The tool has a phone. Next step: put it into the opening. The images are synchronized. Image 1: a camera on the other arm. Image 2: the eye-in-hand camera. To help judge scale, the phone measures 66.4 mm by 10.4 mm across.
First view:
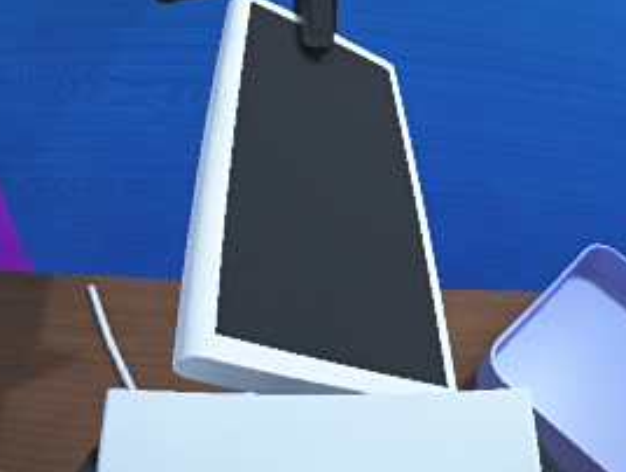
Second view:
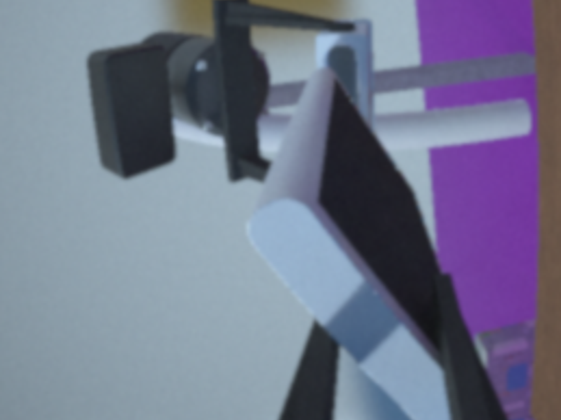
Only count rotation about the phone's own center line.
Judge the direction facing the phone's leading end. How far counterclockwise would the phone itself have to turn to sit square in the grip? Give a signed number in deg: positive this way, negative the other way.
+32

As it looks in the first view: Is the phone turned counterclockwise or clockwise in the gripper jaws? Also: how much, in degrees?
clockwise, 32°

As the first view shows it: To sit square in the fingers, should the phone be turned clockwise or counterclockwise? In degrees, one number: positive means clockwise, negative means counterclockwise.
-32

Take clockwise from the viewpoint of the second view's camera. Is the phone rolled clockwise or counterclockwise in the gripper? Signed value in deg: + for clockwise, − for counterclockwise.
-32
